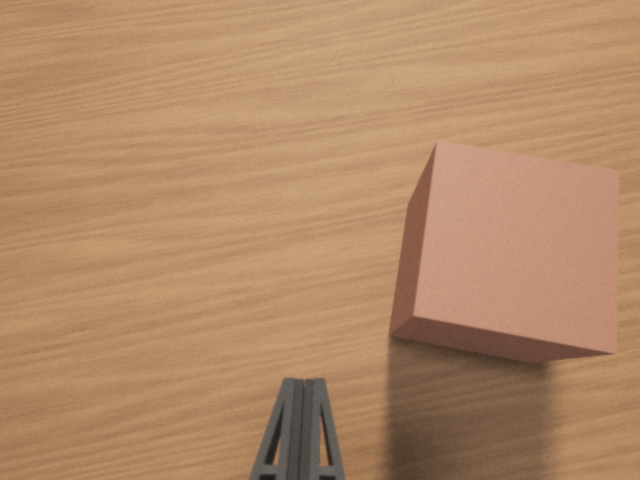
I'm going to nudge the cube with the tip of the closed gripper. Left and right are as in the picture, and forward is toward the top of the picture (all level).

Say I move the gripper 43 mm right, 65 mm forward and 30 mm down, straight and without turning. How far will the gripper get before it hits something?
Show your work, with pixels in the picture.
Path of the gripper's tip: (304, 384) to (423, 205)
Height above the table: 43 mm to 14 mm
After 40 mm, a finger hits the cube at (409, 318).
Answer: About 40 mm
